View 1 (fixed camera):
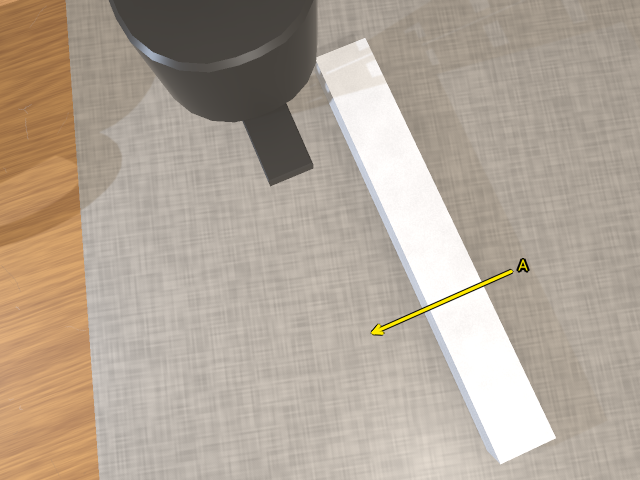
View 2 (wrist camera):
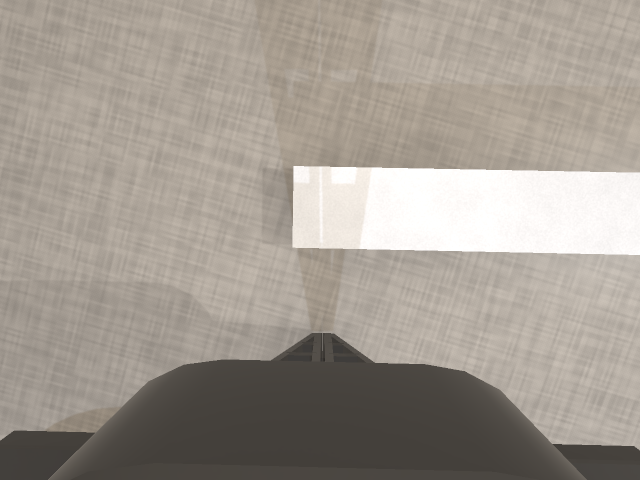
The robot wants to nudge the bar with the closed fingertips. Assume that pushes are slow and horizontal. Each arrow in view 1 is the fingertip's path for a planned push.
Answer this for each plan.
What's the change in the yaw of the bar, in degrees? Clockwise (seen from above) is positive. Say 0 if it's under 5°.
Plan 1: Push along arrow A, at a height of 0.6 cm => 31
